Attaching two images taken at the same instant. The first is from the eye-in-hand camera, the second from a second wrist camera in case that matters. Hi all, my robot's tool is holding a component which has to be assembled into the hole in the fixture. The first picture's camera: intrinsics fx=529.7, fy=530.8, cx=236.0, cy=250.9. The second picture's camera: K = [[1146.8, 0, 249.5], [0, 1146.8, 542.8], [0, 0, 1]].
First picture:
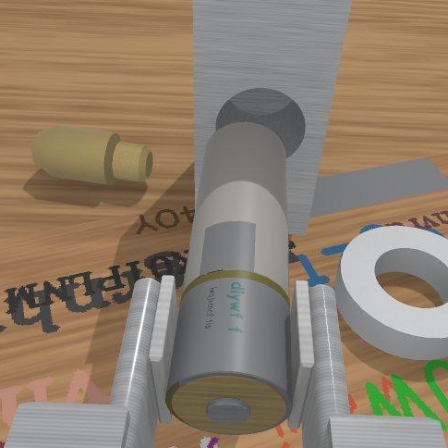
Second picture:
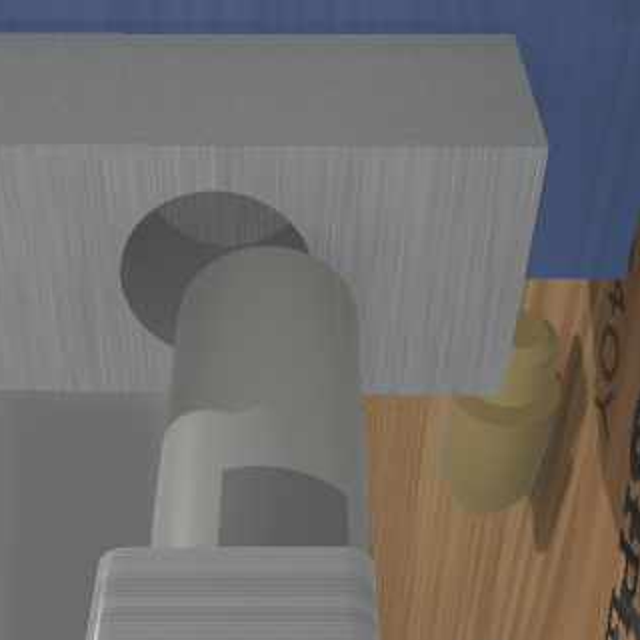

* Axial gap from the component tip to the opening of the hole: 3.6 mm
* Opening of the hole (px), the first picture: (260, 129)
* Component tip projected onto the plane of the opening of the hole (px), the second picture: (269, 304)
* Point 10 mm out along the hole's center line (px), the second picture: (212, 330)
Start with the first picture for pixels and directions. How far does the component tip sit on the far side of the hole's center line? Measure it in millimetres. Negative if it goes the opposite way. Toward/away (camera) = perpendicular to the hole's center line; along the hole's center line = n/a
6.0
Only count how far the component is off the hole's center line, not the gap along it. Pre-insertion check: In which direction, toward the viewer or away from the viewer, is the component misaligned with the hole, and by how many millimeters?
Away from the viewer, 6.0 mm
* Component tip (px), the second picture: (268, 322)
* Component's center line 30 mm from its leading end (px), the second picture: (262, 502)
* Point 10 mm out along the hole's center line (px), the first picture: (259, 152)
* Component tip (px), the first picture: (245, 156)
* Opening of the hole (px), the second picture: (217, 279)
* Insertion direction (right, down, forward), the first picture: [0.04, -0.71, 0.70]
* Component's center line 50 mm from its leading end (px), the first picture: (234, 311)
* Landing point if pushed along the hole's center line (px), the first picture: (245, 148)
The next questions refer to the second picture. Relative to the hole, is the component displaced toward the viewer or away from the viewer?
Away from the viewer
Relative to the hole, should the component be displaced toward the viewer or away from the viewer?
Toward the viewer
